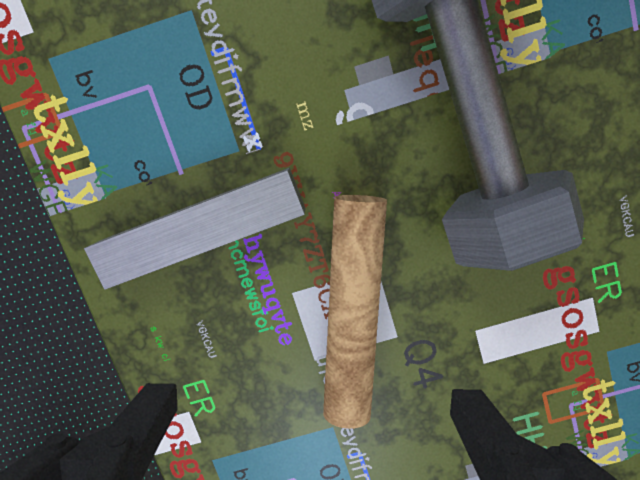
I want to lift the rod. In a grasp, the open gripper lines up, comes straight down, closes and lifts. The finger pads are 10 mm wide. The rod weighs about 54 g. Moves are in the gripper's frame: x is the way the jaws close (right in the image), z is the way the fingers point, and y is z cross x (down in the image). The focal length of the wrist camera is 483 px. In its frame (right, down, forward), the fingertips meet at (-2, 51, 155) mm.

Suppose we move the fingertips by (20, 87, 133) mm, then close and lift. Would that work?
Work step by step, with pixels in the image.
Open fingertips: (276, 408) and (415, 411)
Their height above the table: 9 mm
Way in: clear.
The fingers overlap it by 20 mm from their tips.
Width at the pads: 28 mm
Once gripped, the pads press on it head-on.
Weight: about 54 g
Center of mass: (353, 311), 67 mm horizontally from the middle of where it's gripped
The pads can hold that.
Answer: Yes
